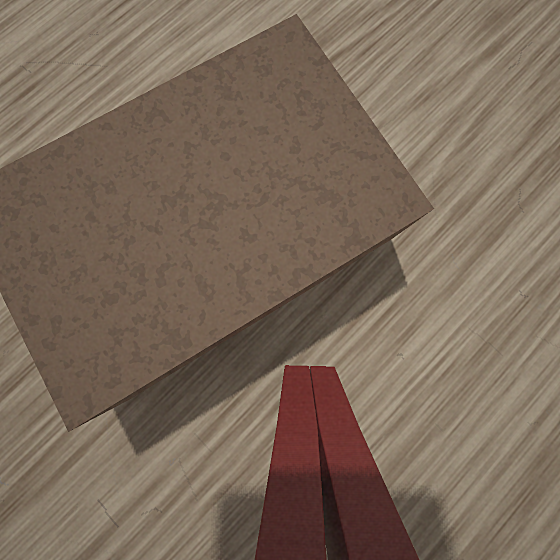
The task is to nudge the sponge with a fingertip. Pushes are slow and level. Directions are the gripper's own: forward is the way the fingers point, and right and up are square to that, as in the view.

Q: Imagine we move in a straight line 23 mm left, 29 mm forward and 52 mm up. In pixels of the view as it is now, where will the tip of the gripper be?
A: [240, 197]

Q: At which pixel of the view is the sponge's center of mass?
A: [207, 220]

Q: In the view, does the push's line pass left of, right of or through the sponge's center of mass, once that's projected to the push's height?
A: Right of it

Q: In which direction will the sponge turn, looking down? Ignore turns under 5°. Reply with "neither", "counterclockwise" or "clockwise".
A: counterclockwise

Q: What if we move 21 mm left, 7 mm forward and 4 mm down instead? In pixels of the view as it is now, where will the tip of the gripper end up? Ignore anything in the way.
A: [241, 380]
